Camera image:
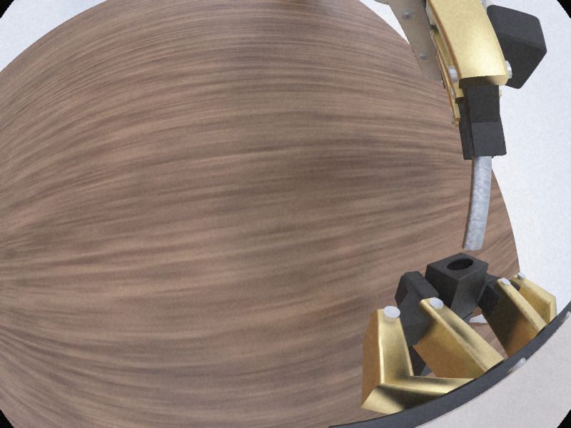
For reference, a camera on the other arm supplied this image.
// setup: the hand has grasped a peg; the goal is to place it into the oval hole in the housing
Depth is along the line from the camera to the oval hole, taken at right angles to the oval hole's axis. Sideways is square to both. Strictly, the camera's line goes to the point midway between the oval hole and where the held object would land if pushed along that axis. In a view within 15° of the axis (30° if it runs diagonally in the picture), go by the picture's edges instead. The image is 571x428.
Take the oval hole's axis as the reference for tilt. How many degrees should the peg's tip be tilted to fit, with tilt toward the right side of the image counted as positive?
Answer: 2°
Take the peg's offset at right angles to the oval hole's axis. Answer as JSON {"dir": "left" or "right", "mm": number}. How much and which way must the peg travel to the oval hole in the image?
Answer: {"dir": "left", "mm": 3}
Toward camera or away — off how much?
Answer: 5 mm away from the camera.
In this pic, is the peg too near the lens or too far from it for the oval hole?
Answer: Too far
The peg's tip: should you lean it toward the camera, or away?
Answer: away
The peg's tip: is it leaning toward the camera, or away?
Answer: toward
